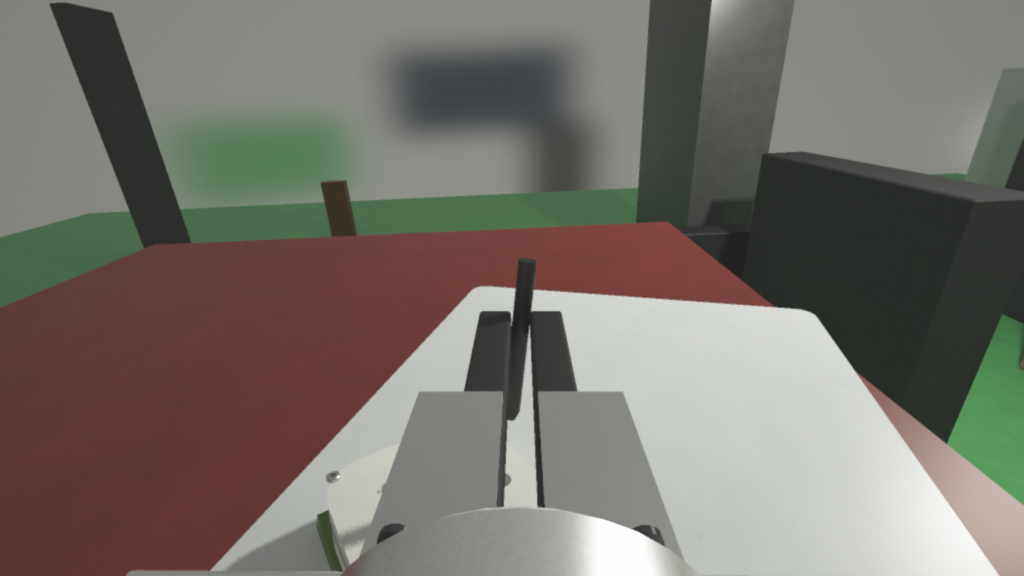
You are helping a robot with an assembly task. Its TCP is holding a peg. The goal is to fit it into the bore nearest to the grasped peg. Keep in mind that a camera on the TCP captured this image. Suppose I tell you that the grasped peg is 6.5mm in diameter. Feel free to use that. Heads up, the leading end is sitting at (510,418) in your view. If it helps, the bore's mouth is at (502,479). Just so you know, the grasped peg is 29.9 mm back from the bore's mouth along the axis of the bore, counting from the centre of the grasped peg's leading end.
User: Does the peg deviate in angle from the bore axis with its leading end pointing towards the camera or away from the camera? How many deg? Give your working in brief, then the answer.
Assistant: Leading end at (510,418)
50 mm back along its center line: (523,298)
If it were straight, that would be at (513,300)
The difference has a component of 2.6 px away from the camera
At about 1.04 px/mm, that's 2.6 / 1.04 = 2.5 mm
Its rear end leans asin(2.5 / 50) = 3° that way, so its leading end points towards the camera
=> 3° towards
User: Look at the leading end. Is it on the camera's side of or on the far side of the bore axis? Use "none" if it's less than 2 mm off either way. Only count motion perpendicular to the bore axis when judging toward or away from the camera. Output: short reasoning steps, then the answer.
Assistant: Leading end at (510,418), bore at (502,479)
Gap along the axis ≈ 29.9 mm
Pushed straight in, it lands at (509,477)
Its miss has a component of 1.9 px away from the camera
Scale that way ≈ 1.8 px/mm
Offset = 1.9 / 1.8 = 1.1 mm
=> none
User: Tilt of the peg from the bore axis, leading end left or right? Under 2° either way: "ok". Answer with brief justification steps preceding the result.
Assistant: Leading end at (510,418)
50 mm back along its center line: (523,298)
If it were straight, that would be at (513,300)
The difference has a component of 10.4 px right
At about 2.8 px/mm, that's 10.4 / 2.8 = 3.7 mm
Its rear end leans asin(3.7 / 50) = 4° that way, so its leading end points left
=> Left
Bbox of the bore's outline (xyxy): [492, 472, 511, 486]
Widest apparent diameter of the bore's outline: 18 px
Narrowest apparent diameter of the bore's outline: 14 px
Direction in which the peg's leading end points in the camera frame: [-0.09, 0.95, 0.30]
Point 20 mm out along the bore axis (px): (502,440)
